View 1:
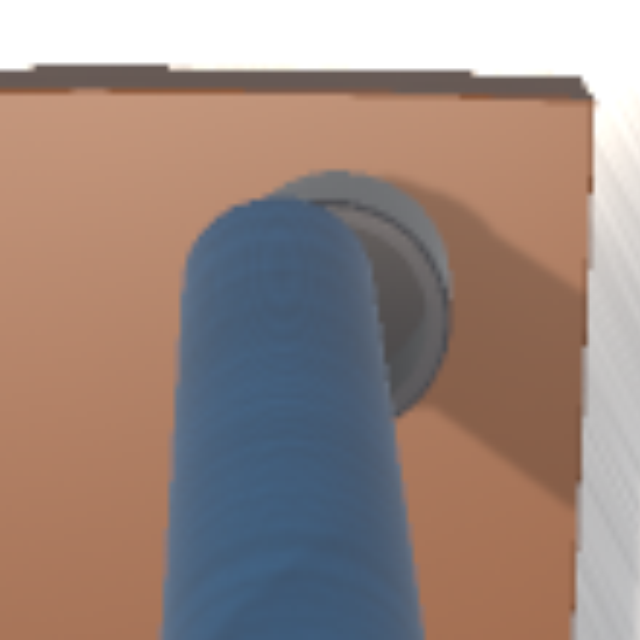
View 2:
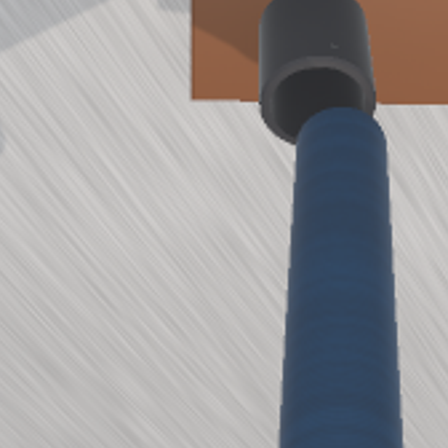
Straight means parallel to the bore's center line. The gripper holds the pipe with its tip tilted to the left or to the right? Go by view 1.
The tip is tilted to the left.

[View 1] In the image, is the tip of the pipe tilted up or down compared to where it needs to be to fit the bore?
up

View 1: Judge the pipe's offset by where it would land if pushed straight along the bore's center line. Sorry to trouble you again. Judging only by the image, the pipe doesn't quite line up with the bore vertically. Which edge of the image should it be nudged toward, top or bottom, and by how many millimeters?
Bottom, 2.7 mm

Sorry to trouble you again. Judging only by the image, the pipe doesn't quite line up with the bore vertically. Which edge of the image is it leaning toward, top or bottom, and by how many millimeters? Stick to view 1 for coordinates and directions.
Top, 2.7 mm

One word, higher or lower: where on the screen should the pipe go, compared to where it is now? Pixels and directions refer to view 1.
lower

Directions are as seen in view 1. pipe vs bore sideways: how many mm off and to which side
2.9 mm, left

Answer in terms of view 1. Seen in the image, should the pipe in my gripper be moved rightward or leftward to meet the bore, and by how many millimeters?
Rightward, 2.9 mm

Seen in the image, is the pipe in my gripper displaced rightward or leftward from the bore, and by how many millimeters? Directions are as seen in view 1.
Leftward, 2.9 mm
